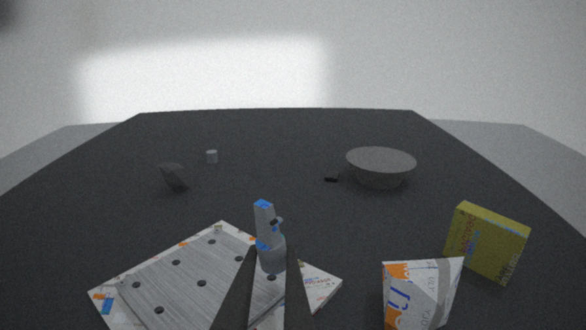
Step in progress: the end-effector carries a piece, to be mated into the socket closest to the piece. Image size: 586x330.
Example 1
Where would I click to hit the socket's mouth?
(271, 277)
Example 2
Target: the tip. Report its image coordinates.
(276, 271)
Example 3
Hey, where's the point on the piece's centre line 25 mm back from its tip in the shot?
(270, 244)
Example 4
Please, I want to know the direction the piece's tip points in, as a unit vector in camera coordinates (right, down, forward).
[0.10, 0.88, 0.46]
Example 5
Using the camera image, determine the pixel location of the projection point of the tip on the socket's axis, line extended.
(270, 266)
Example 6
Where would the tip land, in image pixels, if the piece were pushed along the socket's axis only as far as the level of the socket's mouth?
(276, 282)
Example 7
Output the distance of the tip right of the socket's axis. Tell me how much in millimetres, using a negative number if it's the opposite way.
3
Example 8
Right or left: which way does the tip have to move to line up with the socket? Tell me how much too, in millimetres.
3 mm left
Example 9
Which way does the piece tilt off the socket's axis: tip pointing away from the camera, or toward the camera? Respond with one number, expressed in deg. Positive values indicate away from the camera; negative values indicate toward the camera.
5
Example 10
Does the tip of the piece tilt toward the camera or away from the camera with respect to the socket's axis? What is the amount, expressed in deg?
5° away
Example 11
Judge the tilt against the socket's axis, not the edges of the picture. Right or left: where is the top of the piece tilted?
left
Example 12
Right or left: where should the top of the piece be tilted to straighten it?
right
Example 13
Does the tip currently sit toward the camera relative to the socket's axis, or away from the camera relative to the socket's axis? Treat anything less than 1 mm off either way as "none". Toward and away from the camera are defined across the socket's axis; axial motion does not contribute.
Toward
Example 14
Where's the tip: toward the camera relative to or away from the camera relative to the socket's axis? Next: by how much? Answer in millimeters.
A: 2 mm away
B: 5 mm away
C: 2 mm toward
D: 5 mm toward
D
